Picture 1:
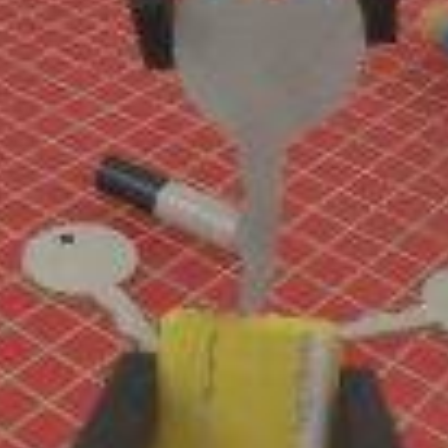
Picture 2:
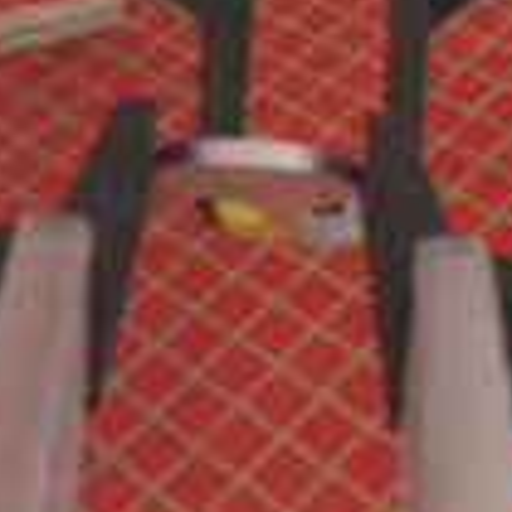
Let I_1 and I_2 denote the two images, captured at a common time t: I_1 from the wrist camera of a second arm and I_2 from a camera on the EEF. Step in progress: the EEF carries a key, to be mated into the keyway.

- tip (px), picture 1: (247, 311)
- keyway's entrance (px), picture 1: (223, 312)
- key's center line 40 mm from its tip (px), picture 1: (269, 37)
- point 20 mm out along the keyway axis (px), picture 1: (235, 174)
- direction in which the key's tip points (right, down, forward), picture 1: [-0.08, 0.99, 0.13]
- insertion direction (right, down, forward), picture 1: [-0.09, 1.00, 0.02]
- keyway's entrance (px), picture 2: (322, 206)
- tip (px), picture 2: (299, 228)
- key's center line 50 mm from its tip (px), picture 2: (242, 156)
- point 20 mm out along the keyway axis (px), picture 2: (303, 194)
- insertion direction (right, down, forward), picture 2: [0.18, 0.21, 0.96]
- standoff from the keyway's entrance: 0.3 mm
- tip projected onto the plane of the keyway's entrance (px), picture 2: (299, 228)
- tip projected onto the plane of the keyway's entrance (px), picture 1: (247, 313)

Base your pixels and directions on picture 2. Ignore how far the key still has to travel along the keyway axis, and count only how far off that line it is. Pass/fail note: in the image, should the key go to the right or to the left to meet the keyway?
To the right

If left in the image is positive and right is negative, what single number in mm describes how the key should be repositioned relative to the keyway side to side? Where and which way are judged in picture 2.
-3.6 mm

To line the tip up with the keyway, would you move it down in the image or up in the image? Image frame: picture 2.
up

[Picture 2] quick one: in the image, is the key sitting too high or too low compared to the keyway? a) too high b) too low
b

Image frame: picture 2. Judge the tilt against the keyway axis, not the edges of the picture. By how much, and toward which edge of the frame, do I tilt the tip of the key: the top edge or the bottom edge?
6° toward the top edge

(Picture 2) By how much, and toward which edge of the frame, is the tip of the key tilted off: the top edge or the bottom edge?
6° toward the bottom edge

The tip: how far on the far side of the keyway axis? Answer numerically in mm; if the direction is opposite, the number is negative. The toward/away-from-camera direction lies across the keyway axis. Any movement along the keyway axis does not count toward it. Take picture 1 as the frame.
3.4
